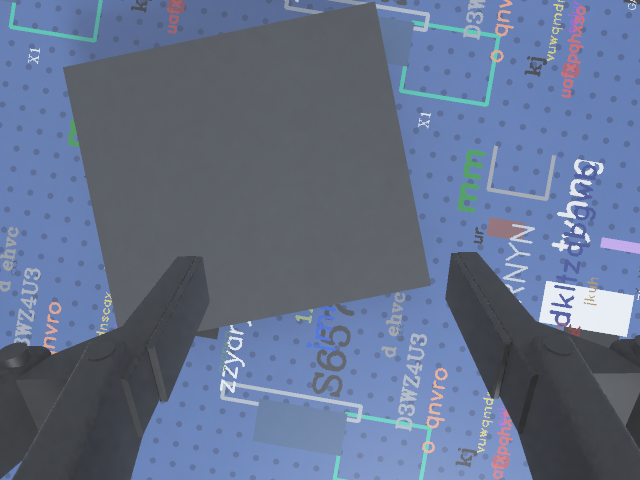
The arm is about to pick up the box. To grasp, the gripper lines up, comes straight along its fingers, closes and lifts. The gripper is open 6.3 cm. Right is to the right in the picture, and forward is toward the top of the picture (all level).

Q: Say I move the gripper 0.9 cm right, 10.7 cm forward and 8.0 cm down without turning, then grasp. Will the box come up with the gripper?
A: No.
